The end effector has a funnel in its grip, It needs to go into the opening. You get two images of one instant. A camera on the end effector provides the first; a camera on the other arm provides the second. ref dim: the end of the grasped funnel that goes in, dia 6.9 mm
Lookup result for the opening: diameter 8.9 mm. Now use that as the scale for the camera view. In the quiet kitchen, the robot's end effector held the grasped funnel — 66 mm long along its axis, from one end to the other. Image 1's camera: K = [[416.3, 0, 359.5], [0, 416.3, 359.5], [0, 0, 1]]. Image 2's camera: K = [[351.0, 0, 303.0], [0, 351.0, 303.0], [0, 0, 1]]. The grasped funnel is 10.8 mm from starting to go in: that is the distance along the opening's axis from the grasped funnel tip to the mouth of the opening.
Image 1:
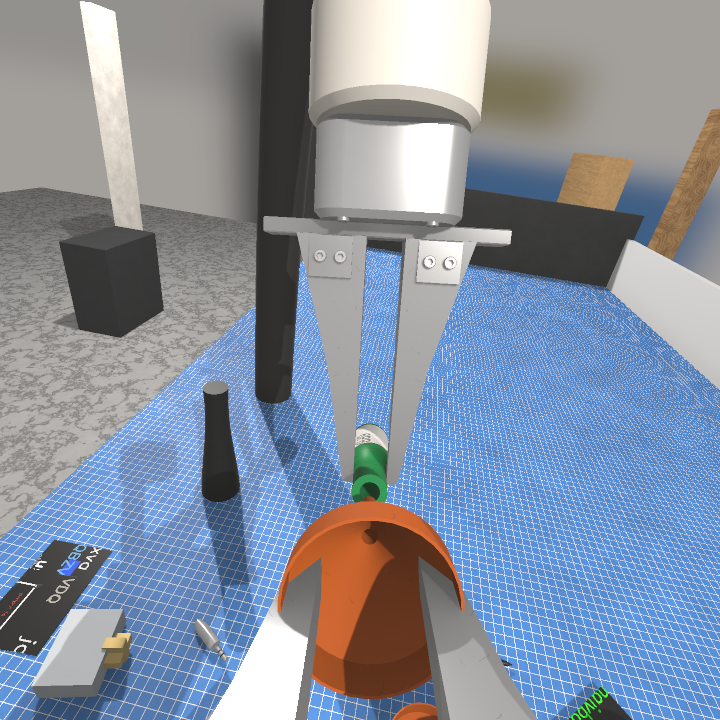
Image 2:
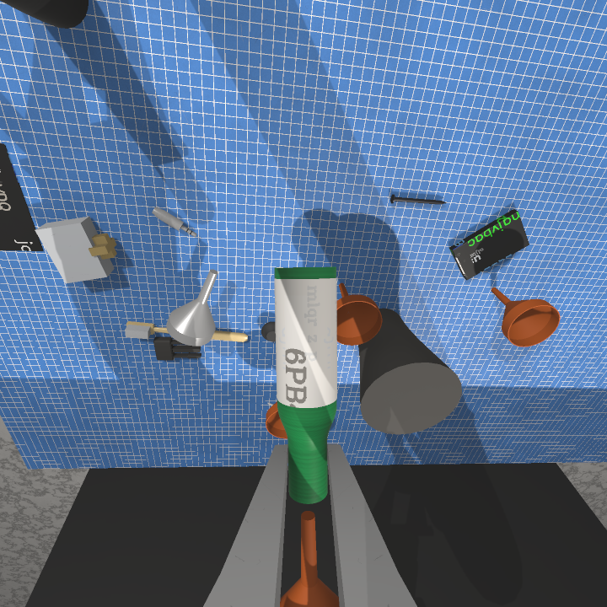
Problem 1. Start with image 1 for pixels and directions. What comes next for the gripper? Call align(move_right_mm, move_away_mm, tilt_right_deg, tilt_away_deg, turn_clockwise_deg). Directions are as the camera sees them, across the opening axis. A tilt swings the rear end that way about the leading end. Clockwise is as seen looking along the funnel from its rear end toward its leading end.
align(0.2, -0.3, 0, 0, 0)

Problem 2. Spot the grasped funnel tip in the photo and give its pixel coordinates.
(369, 503)

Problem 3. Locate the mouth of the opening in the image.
(369, 492)

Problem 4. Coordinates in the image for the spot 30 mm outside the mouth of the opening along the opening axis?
(369, 523)

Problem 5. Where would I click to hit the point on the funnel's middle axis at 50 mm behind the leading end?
(370, 572)

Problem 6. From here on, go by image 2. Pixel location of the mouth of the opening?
(308, 491)

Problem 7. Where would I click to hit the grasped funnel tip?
(308, 515)

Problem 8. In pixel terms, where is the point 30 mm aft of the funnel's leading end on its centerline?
(309, 583)

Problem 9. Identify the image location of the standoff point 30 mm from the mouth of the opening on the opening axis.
(309, 559)

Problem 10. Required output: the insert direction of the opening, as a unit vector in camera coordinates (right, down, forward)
[-0.01, -0.99, -0.10]

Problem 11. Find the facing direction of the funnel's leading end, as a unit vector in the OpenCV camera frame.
[-0.02, -0.99, -0.10]

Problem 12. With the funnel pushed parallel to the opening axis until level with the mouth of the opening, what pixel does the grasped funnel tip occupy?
(307, 490)

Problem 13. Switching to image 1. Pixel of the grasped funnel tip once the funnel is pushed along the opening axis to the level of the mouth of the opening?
(369, 493)

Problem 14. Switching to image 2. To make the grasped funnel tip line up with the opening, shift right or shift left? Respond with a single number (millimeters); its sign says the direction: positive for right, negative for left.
+0.2
